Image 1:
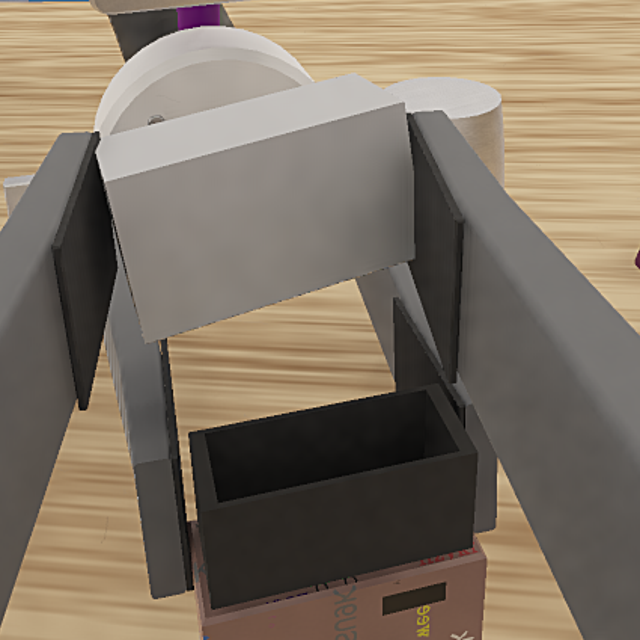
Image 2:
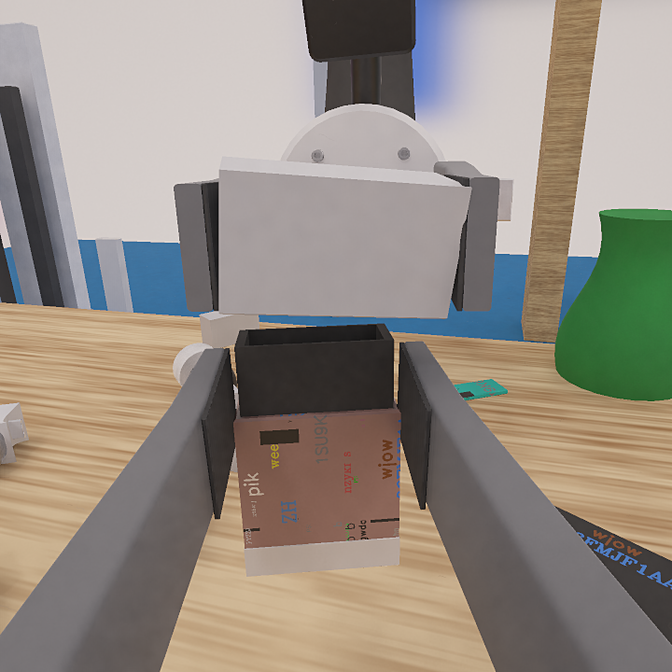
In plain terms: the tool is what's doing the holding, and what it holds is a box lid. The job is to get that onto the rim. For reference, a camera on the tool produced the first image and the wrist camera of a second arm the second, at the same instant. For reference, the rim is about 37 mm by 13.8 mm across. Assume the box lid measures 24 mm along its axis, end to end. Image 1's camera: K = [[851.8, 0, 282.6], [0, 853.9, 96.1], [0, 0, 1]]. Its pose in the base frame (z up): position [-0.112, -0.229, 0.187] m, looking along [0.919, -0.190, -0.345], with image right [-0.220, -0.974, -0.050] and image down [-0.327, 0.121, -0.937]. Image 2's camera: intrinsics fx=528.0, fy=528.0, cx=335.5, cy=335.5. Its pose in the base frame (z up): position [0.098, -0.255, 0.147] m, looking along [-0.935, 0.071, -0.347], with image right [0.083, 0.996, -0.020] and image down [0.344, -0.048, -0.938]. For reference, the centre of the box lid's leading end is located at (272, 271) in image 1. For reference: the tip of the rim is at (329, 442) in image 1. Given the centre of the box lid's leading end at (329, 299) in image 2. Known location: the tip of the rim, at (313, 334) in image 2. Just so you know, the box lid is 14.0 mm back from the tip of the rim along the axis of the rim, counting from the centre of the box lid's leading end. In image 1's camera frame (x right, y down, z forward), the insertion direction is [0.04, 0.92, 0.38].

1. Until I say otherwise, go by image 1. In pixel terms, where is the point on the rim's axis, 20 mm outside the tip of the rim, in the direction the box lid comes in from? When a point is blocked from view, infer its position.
(326, 320)
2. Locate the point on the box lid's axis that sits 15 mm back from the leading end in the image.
(254, 180)
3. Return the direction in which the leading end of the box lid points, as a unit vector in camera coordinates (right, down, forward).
[0.17, 0.94, 0.30]
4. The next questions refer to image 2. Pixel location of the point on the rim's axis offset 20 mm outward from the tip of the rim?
(310, 252)
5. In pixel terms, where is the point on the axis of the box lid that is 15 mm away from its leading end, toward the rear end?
(336, 223)
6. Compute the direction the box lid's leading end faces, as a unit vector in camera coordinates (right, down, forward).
[-0.09, 0.91, 0.40]
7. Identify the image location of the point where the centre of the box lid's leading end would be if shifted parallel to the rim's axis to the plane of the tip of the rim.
(331, 365)
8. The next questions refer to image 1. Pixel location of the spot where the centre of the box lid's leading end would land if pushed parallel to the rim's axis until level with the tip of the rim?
(276, 346)
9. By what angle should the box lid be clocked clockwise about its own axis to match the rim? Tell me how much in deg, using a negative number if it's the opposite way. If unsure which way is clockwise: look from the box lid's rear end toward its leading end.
5.1
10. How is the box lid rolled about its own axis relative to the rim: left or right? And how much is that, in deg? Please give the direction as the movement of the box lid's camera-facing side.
Right, 5.1 degrees
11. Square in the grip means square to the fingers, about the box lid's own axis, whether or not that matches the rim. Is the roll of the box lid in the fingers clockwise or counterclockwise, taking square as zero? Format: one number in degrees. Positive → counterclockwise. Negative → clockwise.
14.3
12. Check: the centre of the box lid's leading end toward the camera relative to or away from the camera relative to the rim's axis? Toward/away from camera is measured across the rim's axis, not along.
Away
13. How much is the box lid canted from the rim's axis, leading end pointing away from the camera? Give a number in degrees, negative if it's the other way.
-5.1
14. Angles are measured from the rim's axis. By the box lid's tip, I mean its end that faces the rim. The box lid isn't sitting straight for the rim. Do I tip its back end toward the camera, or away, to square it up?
Toward
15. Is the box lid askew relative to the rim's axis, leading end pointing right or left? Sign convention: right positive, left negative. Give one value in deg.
7.3
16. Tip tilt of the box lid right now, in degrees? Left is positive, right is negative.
-7.3°
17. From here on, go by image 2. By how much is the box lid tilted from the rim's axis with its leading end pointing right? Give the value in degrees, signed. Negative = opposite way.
-6.3
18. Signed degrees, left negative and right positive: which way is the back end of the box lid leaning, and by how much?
+6.3°
